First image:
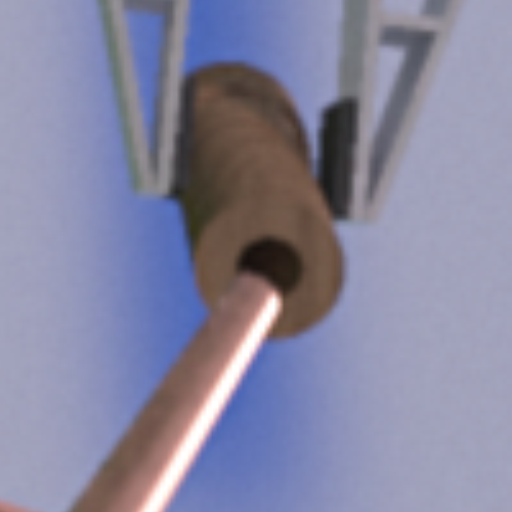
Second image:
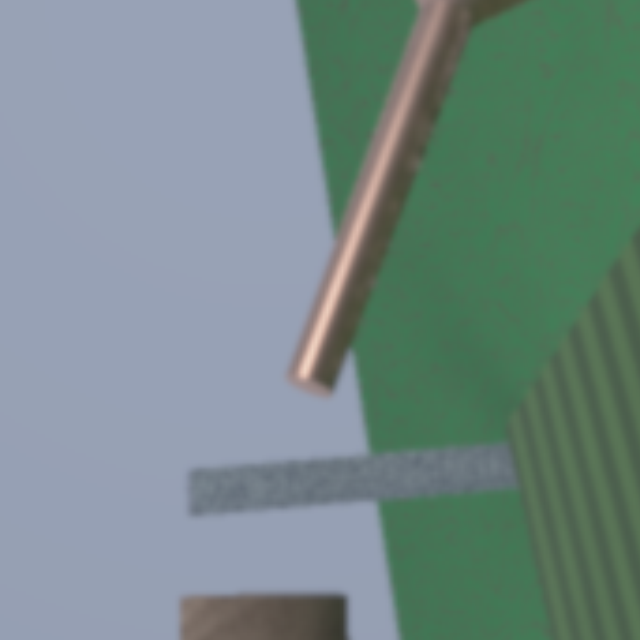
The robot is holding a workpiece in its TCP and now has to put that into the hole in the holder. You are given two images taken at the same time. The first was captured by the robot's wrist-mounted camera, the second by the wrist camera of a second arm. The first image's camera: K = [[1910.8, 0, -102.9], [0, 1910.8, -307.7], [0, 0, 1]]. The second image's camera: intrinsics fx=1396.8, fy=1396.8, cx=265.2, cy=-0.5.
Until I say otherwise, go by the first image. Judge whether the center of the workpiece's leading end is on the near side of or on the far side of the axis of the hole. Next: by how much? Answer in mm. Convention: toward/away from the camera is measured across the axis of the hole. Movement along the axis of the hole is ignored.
6.4 mm to the near side
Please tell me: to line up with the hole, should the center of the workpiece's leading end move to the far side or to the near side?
Far side
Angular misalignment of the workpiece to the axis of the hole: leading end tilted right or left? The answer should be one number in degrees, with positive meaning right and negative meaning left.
22.7
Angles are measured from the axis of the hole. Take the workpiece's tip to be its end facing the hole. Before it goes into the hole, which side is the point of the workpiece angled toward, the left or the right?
It's angled toward the right.
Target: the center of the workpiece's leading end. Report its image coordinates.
(251, 299)
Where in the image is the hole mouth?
(269, 268)
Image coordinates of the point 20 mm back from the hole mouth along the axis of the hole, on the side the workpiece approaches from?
(294, 348)
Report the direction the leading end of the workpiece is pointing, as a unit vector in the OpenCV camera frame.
[0.45, -0.16, 0.88]
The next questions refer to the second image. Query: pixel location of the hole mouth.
(263, 596)
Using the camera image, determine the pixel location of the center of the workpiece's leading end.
(308, 386)
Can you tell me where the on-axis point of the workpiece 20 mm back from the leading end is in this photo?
(370, 220)
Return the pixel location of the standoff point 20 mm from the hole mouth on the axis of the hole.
(261, 396)
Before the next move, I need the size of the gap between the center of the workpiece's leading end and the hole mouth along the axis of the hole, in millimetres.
20.2
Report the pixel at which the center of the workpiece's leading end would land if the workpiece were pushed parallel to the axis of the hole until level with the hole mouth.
(314, 594)
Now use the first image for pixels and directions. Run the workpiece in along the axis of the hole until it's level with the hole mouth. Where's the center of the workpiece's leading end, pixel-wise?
(231, 222)
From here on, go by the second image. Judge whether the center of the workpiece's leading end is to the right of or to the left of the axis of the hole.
Right
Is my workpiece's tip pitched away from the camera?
No.
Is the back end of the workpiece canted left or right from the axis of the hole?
Right
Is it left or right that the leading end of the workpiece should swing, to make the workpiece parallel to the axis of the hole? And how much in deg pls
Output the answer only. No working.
22.0° right
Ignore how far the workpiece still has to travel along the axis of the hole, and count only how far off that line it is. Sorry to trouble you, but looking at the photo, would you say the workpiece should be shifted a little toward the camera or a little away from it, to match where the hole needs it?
away
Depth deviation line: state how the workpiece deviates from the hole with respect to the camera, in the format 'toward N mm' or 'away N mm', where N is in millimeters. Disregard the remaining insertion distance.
toward 4.7 mm
